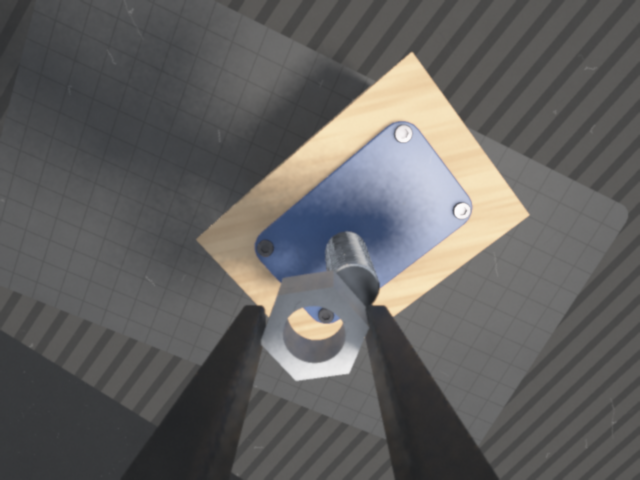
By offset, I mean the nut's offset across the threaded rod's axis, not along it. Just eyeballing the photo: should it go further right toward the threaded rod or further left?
It should go further right.
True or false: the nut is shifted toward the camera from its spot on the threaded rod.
False
